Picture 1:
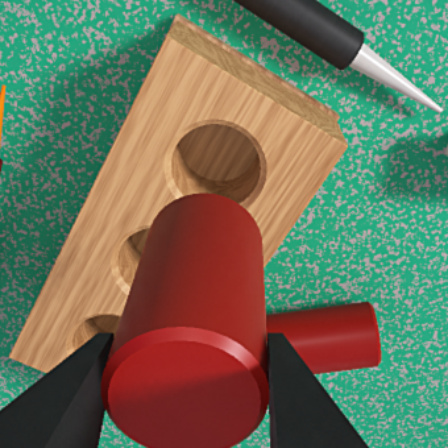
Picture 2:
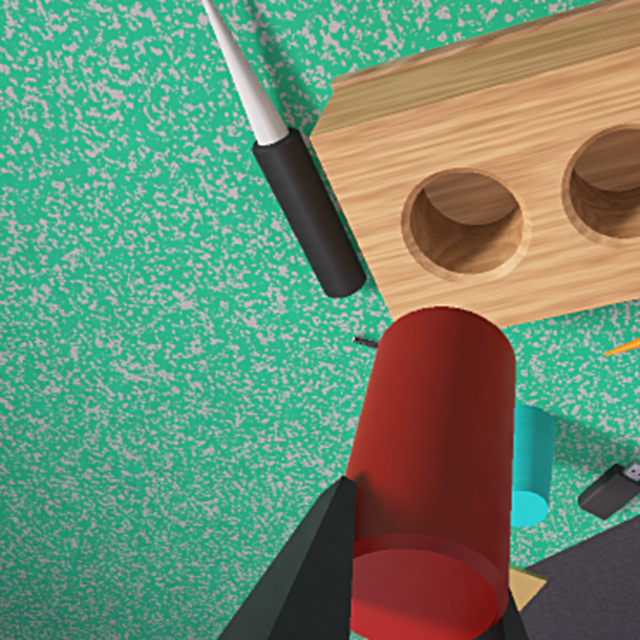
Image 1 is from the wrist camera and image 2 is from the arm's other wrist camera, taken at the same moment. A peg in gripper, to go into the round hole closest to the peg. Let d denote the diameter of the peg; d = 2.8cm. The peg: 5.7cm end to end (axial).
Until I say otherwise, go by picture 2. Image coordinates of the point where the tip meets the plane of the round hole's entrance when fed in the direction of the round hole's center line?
(465, 229)

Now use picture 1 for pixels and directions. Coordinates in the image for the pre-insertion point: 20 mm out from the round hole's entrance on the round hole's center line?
(212, 194)

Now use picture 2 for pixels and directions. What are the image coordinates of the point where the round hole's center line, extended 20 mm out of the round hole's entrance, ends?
(460, 271)

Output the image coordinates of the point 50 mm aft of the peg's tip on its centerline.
(418, 561)

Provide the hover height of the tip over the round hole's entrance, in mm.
52.8 mm

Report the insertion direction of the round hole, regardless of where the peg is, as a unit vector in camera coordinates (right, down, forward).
[0.02, -0.65, 0.76]

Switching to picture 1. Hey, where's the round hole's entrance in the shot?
(215, 170)

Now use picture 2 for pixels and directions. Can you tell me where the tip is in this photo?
(447, 359)

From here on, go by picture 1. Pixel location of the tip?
(205, 244)

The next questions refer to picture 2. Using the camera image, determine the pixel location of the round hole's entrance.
(466, 229)

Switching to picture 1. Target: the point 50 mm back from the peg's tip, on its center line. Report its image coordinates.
(188, 373)

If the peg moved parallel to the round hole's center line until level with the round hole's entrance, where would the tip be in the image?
(215, 169)
